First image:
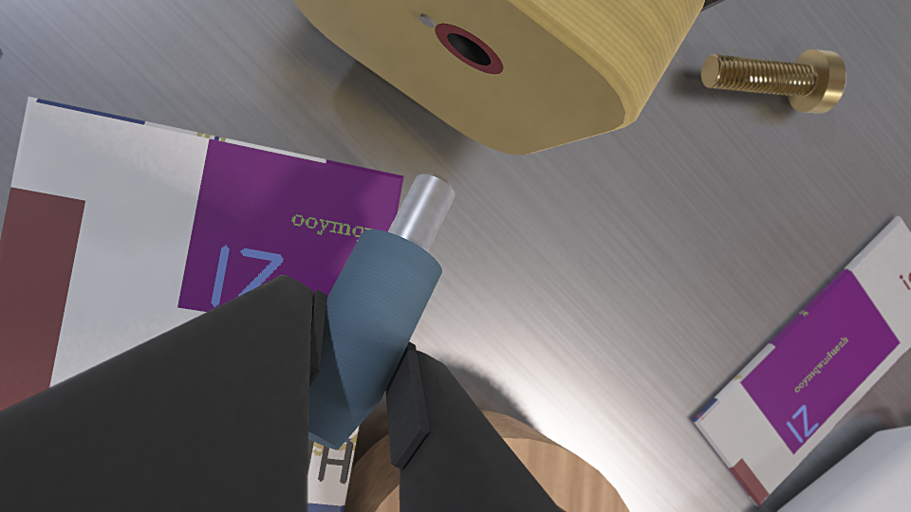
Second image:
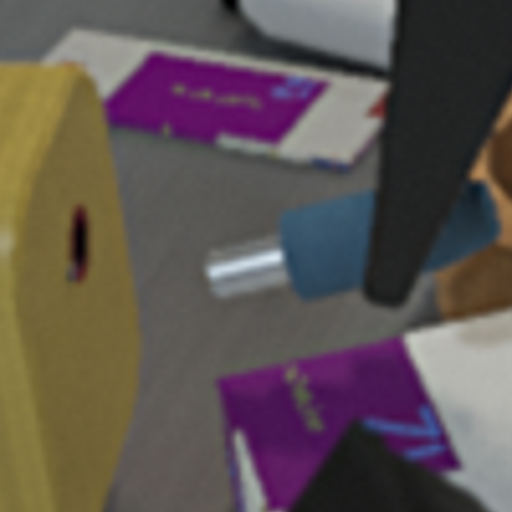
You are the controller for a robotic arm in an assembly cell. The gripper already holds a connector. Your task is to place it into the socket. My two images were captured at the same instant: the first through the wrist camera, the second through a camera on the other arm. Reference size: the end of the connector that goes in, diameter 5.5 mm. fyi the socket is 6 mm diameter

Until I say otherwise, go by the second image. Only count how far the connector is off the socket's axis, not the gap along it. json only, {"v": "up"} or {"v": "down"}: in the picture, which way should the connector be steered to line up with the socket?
{"v": "up"}
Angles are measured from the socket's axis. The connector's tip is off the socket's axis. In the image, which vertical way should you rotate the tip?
Up
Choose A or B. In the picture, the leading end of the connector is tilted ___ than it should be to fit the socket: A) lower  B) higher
A
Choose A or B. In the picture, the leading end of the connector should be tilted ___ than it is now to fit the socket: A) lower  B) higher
B
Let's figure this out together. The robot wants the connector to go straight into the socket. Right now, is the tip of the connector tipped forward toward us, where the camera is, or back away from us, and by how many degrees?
Back away from us, 7.2 degrees.
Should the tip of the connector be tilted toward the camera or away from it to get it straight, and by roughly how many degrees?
Toward the camera, 7.2°
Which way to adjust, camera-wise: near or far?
Near.
